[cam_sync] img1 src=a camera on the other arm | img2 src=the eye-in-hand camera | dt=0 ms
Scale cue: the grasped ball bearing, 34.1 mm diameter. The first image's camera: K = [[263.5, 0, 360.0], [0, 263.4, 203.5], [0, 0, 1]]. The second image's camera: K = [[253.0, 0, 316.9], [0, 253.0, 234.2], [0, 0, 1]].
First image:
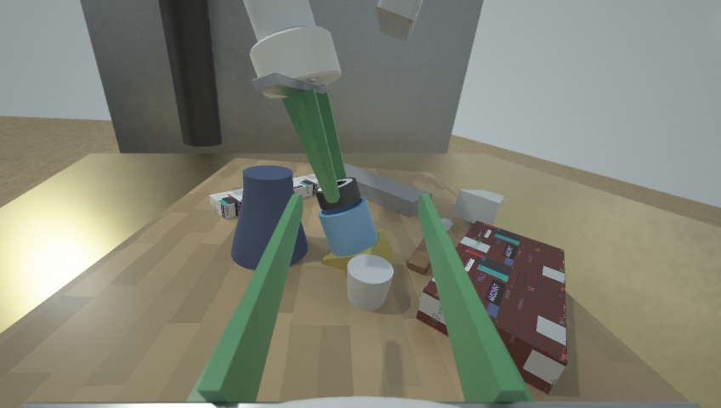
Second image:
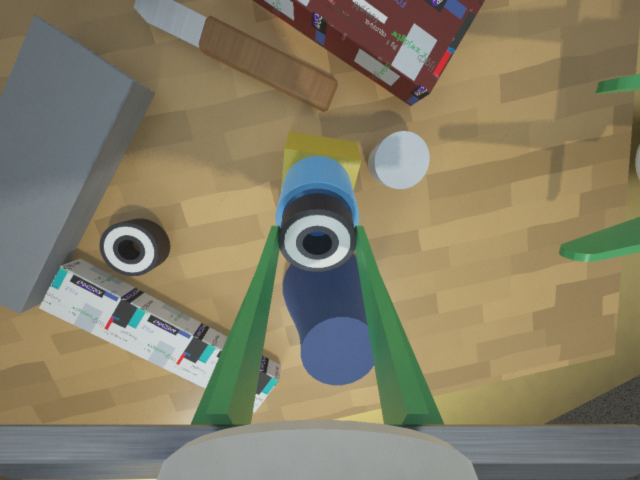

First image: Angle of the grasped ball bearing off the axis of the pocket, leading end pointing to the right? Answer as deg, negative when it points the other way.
0
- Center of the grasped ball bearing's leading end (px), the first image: (340, 201)
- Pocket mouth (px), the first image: (342, 205)
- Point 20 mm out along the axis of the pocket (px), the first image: (334, 182)
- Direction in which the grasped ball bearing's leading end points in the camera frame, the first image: [0.28, 0.92, 0.29]
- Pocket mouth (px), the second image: (317, 220)
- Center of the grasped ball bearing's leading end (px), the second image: (317, 225)
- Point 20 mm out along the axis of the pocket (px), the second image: (317, 245)
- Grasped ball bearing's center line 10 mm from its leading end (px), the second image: (317, 237)
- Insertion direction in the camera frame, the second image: [0.00, -0.58, 0.81]
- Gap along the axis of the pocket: 4.0 mm
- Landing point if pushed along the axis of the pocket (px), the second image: (317, 220)
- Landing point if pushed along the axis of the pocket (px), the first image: (342, 205)
